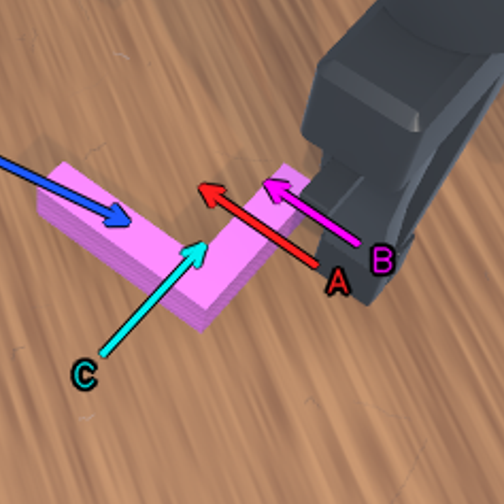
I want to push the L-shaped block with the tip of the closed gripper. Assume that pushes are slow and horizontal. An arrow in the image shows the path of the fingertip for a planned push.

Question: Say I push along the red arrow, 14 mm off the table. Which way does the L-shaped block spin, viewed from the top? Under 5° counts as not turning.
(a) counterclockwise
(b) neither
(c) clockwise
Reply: a

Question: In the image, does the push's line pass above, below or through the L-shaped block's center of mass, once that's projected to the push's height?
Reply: Above it

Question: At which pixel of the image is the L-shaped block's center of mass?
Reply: [181, 241]

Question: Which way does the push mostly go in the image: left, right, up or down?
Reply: left

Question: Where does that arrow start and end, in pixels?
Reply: From [315, 264] to [203, 187]
